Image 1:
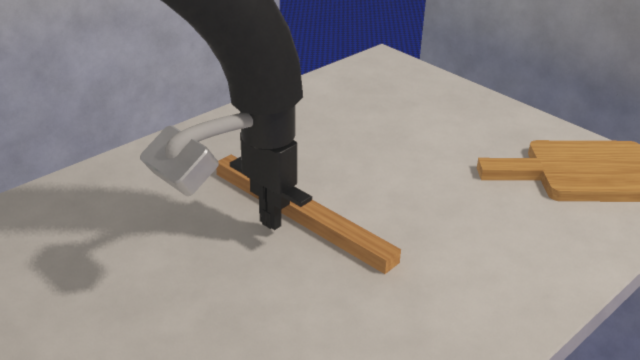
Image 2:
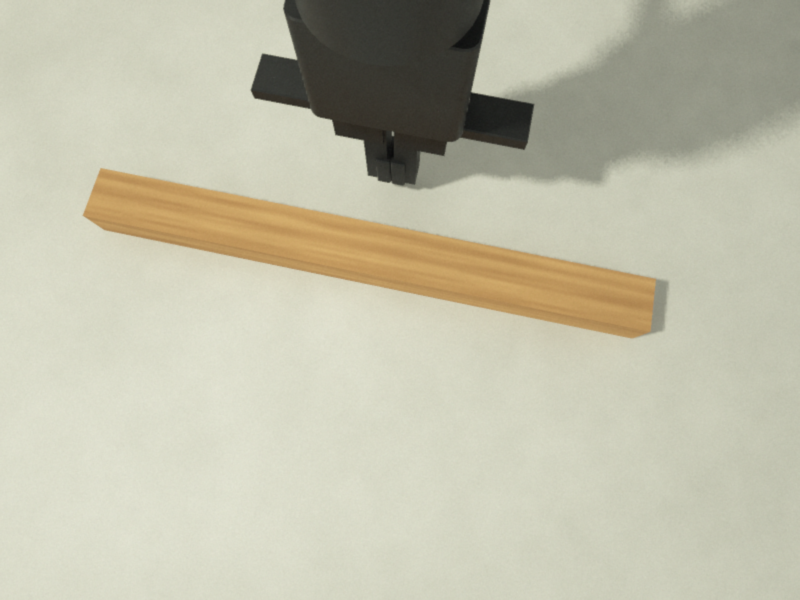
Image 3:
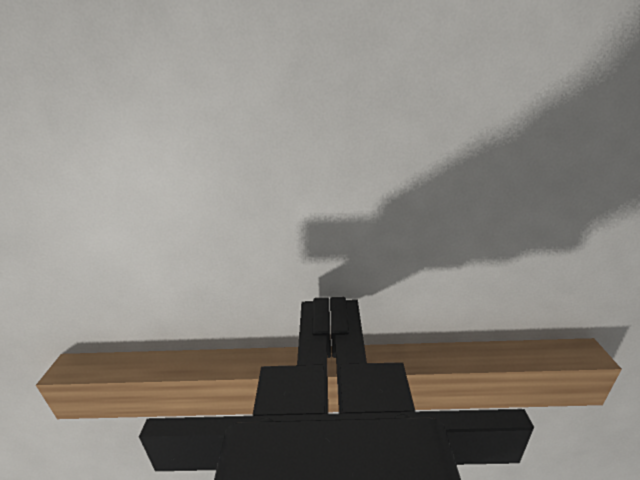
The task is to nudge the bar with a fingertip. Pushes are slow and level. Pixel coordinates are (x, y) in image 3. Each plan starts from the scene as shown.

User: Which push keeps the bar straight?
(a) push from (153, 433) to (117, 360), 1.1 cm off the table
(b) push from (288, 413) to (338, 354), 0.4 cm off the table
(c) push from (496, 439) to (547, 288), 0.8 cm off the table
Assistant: (b)

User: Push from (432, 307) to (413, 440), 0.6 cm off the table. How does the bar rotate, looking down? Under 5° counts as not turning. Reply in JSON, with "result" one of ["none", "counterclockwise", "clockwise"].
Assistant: {"result": "clockwise"}

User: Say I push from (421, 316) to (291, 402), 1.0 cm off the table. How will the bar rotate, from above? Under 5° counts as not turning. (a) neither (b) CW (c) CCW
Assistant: a

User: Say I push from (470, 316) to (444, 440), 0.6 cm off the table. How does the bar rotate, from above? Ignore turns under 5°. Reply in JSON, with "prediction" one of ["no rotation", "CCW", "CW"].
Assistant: {"prediction": "CW"}

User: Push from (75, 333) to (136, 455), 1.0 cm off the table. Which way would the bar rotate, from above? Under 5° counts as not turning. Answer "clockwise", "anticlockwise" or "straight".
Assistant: anticlockwise

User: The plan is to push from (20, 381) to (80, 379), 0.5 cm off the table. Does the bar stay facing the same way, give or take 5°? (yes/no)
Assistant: yes

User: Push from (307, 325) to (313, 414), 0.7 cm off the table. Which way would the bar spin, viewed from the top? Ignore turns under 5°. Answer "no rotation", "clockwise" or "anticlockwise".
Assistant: anticlockwise

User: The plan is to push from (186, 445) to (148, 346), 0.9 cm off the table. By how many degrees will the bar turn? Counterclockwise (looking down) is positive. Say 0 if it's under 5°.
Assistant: -17

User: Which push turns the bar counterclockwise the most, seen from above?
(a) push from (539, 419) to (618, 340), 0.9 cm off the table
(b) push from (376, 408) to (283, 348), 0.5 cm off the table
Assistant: (a)
